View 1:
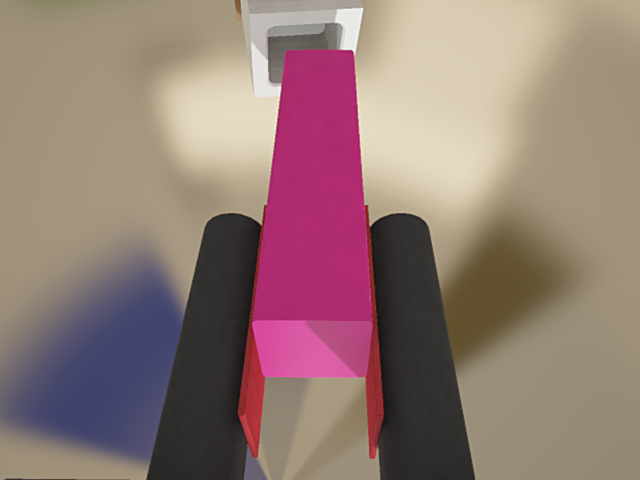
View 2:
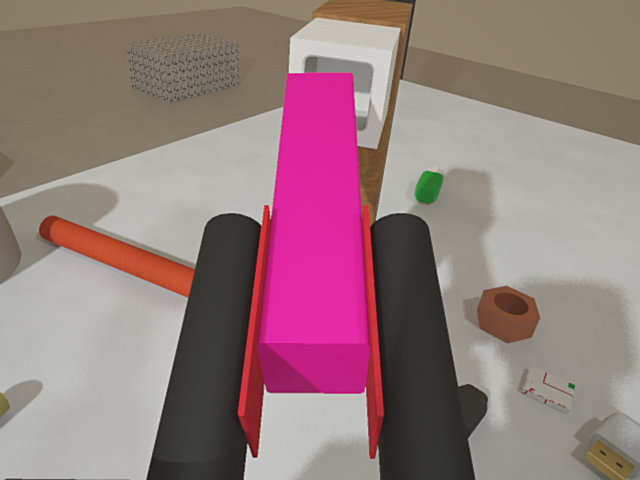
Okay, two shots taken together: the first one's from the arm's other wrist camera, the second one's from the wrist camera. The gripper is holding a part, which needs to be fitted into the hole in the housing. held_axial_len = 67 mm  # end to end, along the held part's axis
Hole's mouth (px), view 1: [304, 56]
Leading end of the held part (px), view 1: [320, 81]
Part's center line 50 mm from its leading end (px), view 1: [315, 251]
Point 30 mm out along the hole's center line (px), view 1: [328, 163]
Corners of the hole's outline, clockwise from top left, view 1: [267, 28], [344, 23], [336, 80], [268, 85]
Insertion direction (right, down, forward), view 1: [-0.18, -0.88, 0.44]
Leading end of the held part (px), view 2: [320, 102]
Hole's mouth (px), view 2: [335, 95]
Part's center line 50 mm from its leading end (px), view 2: [316, 272]
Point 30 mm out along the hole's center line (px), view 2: [308, 140]
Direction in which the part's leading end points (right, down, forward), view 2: [0.01, -0.74, 0.67]
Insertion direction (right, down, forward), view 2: [0.20, -0.53, 0.83]
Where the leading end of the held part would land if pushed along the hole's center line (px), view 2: [326, 92]
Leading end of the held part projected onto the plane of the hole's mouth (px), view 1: [314, 56]
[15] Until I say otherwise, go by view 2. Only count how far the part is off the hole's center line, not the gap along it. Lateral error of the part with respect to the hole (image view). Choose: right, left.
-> Left
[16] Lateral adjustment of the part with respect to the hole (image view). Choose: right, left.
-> Right
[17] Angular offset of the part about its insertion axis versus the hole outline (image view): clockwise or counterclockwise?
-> counterclockwise
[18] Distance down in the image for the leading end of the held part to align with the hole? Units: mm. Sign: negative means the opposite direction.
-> +0.6
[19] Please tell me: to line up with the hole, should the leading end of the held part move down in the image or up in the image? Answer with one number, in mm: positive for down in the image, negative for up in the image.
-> +0.6
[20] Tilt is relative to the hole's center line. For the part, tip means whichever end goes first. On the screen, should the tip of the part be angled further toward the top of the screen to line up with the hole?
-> No
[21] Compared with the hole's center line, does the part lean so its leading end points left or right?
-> Left
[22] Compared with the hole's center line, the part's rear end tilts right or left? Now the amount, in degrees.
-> Right, 10 degrees
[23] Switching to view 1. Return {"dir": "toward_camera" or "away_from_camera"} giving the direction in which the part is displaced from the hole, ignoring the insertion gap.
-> {"dir": "away_from_camera"}
